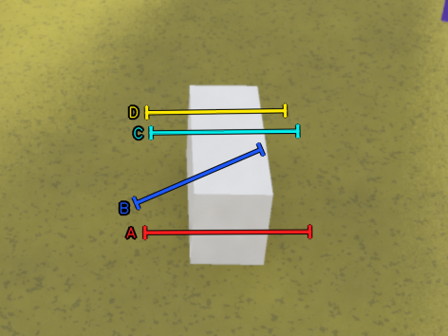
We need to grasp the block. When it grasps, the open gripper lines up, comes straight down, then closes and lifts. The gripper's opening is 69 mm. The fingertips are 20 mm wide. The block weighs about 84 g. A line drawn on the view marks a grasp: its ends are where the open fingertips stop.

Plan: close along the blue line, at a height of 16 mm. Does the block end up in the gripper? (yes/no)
no
